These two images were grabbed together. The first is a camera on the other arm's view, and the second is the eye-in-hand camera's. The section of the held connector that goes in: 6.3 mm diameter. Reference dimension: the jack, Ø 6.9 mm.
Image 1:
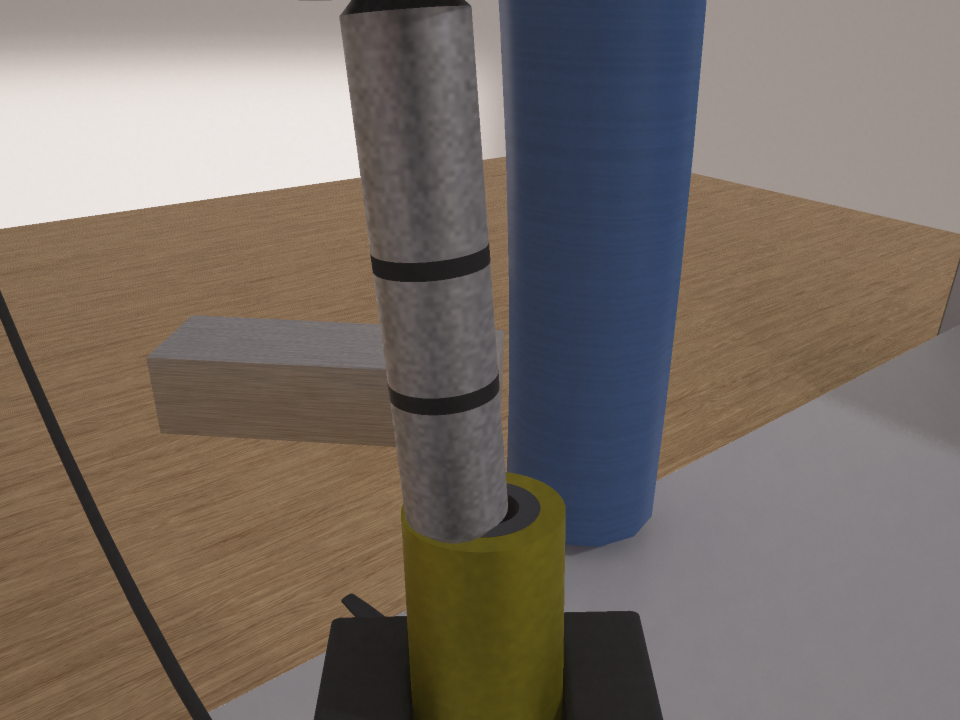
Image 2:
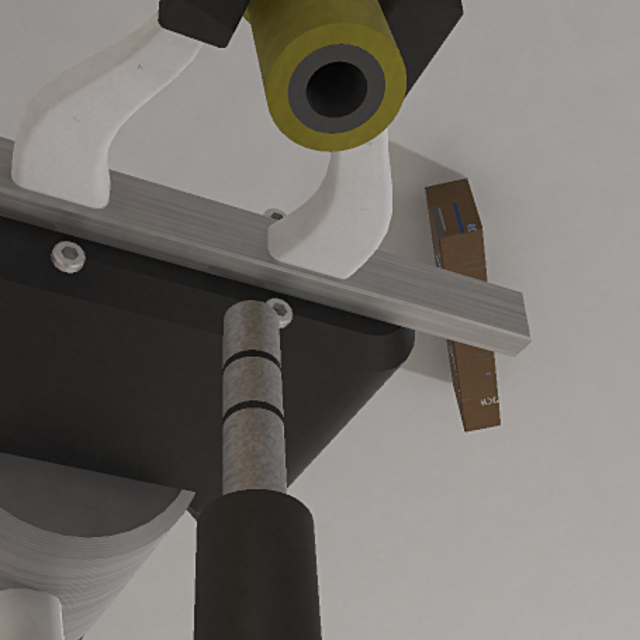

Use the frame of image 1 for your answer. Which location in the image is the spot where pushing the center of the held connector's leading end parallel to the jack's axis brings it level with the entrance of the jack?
(463, 684)

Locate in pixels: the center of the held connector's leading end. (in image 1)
(457, 522)

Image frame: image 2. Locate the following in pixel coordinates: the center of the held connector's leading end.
(251, 315)

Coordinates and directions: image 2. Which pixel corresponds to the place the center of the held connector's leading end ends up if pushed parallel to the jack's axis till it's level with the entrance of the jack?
(241, 252)

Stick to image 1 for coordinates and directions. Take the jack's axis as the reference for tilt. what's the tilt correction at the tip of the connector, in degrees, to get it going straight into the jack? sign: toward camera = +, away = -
+3.9°

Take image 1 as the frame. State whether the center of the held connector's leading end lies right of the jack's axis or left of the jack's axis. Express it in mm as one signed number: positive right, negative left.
-1.9

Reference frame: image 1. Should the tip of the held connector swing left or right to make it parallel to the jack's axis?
Left

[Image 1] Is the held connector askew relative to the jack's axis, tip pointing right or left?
Right

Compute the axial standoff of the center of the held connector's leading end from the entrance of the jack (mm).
12.3

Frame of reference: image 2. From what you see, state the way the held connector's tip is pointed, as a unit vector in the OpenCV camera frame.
[-0.03, -0.69, 0.73]

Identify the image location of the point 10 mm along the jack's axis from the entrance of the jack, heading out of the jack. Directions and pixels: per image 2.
(351, 136)

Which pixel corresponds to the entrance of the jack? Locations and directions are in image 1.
(483, 507)

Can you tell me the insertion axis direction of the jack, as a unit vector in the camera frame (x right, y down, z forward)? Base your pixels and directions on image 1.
[0.02, 0.95, 0.32]

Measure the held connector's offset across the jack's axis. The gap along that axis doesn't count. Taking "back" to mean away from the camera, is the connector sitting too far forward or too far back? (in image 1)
too far forward

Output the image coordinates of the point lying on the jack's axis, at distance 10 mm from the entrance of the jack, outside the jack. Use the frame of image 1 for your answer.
(481, 411)

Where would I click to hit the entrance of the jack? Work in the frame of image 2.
(336, 90)
